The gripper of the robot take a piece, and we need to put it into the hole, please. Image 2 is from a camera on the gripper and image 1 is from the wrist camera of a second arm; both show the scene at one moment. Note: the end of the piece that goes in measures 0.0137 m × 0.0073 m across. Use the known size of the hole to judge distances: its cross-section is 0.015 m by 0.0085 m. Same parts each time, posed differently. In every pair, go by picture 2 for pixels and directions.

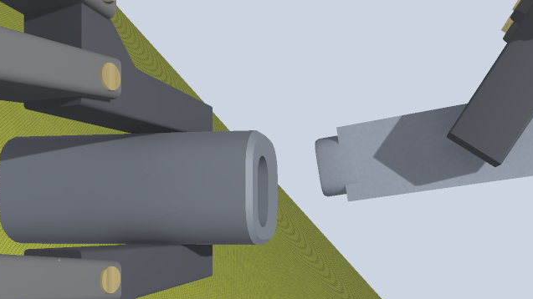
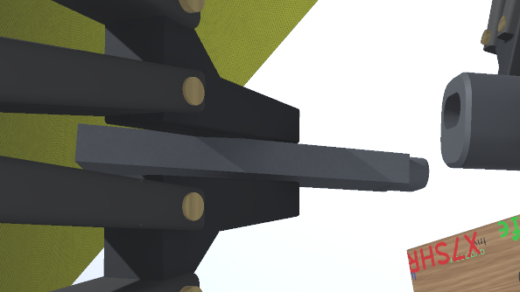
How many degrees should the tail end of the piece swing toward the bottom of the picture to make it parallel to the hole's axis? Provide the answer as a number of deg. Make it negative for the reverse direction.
2
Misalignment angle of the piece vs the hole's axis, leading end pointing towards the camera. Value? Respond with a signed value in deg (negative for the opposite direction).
-8
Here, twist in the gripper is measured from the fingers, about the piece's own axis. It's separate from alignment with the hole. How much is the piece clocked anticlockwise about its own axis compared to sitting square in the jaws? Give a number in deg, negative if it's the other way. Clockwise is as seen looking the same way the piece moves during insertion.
6

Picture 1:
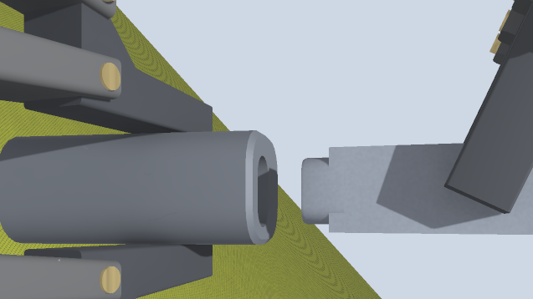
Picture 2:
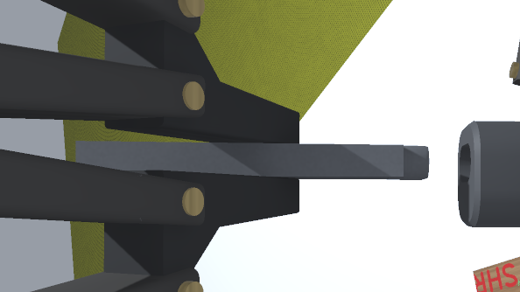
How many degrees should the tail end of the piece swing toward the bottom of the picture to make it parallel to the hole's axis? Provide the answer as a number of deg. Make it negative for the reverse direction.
0
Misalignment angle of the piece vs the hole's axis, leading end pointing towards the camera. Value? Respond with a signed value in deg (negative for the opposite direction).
0
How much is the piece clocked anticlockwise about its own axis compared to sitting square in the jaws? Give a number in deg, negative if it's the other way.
0

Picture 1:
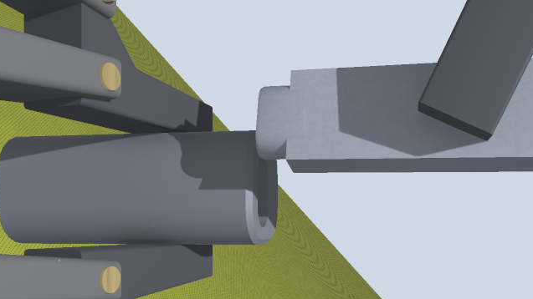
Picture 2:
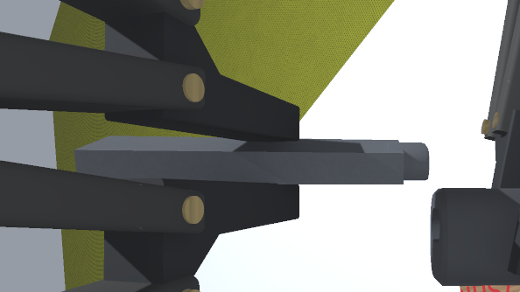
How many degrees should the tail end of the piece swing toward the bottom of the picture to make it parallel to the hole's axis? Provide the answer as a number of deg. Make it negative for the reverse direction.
0
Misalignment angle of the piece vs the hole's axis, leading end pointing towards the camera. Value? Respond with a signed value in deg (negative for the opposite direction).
0
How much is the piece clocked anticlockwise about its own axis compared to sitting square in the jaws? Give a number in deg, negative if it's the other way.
-15

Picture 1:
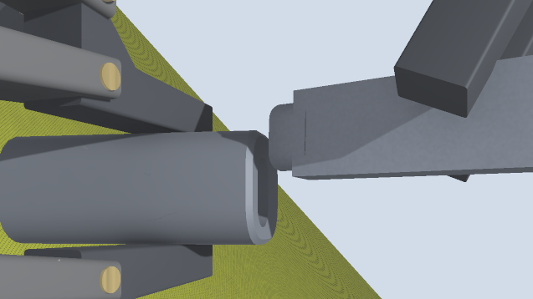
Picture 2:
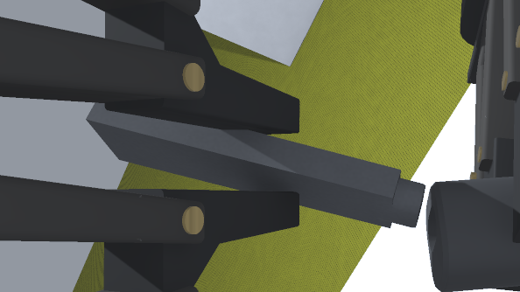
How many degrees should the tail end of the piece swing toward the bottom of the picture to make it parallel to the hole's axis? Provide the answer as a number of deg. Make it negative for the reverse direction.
19
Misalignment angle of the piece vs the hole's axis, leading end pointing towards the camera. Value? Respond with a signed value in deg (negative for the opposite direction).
8
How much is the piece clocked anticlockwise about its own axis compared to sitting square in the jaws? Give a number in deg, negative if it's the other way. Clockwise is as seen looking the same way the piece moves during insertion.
25

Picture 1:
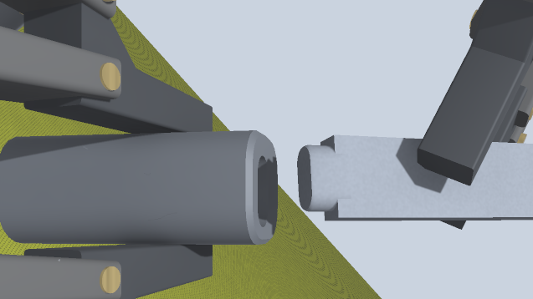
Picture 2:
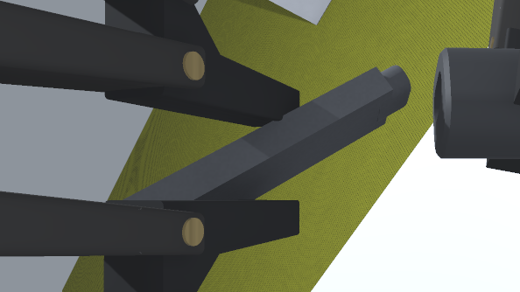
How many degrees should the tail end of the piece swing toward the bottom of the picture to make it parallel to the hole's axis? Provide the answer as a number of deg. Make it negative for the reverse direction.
-27
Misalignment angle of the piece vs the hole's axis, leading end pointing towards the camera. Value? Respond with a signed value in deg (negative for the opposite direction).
-21
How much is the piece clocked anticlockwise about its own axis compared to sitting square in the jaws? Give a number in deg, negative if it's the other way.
22
